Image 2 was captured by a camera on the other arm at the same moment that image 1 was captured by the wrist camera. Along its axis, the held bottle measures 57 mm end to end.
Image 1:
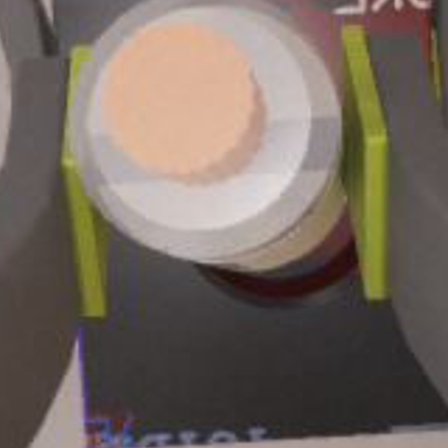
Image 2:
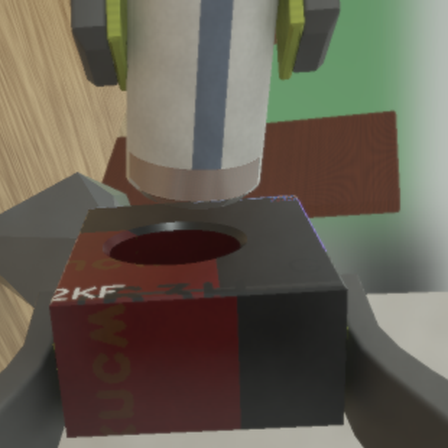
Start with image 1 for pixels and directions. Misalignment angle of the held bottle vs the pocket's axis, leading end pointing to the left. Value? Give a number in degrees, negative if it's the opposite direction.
-6
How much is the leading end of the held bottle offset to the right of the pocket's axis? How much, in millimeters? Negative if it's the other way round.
-3.7
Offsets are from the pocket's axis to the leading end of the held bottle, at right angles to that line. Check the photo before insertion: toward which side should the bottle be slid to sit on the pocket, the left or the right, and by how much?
The right, 3.7 mm
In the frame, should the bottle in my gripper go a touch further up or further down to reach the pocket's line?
down
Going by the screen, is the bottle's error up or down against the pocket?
The error is up on the screen.
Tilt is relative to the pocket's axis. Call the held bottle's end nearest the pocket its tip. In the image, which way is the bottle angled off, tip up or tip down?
Tip down
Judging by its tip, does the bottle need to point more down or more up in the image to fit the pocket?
up
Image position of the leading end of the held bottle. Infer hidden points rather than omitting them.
(250, 171)
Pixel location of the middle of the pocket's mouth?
(282, 200)
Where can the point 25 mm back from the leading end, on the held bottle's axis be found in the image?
(226, 146)
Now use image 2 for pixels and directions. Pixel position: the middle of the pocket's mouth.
(174, 241)
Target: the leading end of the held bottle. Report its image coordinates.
(192, 187)
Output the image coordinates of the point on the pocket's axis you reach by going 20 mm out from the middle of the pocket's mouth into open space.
(166, 118)
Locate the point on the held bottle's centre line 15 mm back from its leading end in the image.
(197, 91)
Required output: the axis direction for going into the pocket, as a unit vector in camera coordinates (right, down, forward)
[0.07, 0.91, 0.41]
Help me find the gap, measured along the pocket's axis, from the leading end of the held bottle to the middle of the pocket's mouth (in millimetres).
9.8
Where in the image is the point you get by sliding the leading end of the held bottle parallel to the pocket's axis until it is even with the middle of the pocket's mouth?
(195, 247)
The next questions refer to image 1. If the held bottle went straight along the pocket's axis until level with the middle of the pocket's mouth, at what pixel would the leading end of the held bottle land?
(248, 167)
